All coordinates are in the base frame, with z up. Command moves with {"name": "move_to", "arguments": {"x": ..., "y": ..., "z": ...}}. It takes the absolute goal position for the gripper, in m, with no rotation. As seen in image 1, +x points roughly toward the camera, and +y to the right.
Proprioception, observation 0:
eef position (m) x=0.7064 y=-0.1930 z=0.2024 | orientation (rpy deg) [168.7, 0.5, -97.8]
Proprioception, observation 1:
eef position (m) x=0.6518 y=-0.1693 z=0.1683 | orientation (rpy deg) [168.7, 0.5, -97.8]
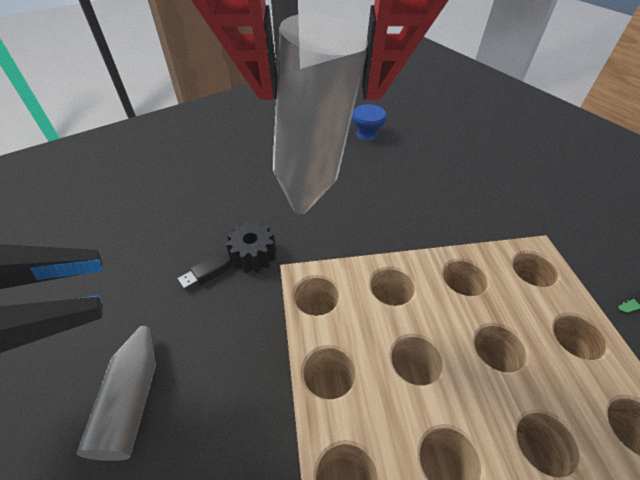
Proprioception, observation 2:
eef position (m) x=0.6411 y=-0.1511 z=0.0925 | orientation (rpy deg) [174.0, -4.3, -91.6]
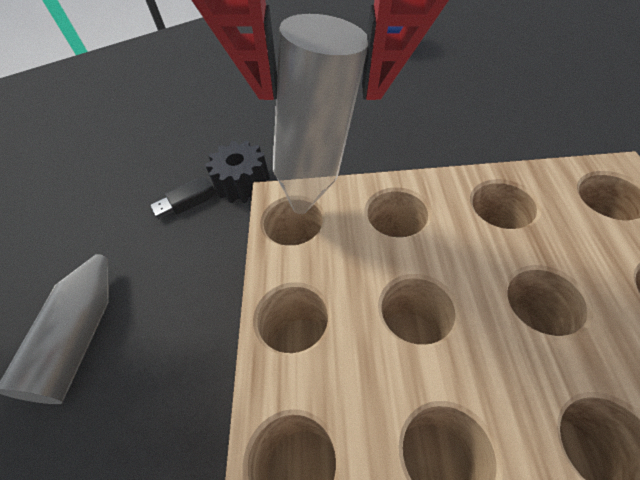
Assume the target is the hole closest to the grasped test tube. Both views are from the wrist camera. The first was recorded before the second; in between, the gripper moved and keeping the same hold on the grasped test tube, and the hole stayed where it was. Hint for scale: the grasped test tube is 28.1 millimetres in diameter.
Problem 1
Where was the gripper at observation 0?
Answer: x=0.7064 y=-0.1930 z=0.2024
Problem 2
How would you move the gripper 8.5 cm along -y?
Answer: {"name": "move_to", "arguments": {"x": 0.6411, "y": -0.2361, "z": 0.0925}}
